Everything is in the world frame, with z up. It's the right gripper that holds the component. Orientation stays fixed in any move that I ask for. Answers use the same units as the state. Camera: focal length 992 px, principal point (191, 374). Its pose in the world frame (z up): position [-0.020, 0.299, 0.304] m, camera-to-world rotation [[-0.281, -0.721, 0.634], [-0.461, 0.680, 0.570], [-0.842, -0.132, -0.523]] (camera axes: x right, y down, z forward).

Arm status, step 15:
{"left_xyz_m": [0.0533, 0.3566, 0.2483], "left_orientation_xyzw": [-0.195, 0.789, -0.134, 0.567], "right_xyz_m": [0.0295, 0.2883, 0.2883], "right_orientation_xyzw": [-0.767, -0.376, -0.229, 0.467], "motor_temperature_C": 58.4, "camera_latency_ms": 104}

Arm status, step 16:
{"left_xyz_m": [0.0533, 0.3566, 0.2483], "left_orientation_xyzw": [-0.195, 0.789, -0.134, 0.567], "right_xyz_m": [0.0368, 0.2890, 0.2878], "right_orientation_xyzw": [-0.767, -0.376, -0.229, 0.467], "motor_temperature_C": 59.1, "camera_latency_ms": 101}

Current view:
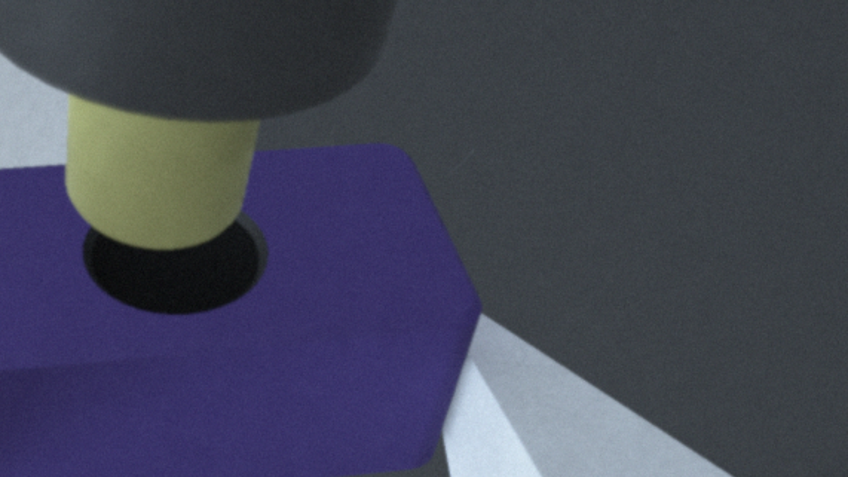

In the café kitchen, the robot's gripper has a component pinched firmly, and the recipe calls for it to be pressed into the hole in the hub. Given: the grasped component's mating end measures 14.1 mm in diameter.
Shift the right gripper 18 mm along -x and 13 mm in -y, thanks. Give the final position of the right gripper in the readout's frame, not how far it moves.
[0.0188, 0.2760, 0.2878]

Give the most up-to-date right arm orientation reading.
[-0.767, -0.376, -0.229, 0.467]

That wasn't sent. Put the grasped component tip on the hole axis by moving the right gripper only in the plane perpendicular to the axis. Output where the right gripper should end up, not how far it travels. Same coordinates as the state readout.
[0.0435, 0.2873, 0.2845]
